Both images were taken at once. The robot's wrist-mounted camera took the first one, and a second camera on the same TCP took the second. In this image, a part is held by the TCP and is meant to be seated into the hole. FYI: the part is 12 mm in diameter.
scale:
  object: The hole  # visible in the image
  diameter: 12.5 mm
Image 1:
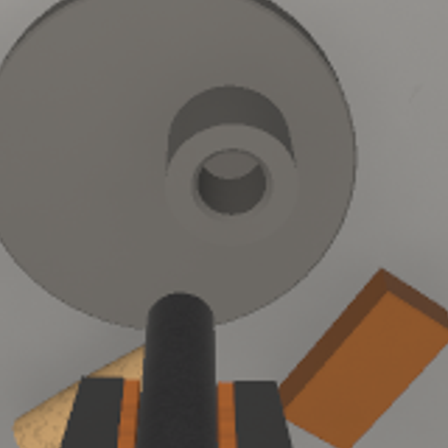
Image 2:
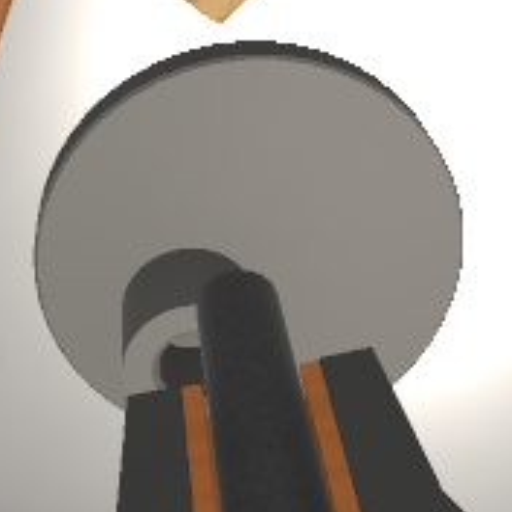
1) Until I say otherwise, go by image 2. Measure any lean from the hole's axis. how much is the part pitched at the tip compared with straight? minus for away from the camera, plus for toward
+2°
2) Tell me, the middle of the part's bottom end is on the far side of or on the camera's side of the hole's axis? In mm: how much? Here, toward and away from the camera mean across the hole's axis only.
19.8 mm to the camera's side
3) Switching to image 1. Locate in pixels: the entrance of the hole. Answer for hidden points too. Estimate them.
(232, 186)
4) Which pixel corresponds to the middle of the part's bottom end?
(180, 318)
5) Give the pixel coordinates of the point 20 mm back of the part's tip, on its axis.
(179, 378)
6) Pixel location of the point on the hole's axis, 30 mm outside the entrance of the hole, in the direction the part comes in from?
(237, 266)
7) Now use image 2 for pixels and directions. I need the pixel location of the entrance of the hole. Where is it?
(196, 369)
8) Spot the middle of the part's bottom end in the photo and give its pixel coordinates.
(236, 300)
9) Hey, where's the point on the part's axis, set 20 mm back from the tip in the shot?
(251, 380)
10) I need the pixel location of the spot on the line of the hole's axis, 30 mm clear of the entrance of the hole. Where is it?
(209, 482)
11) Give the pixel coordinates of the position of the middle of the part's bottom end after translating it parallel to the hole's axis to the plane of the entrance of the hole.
(227, 255)
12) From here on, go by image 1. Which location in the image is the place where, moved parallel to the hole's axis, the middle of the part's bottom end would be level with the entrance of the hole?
(181, 278)
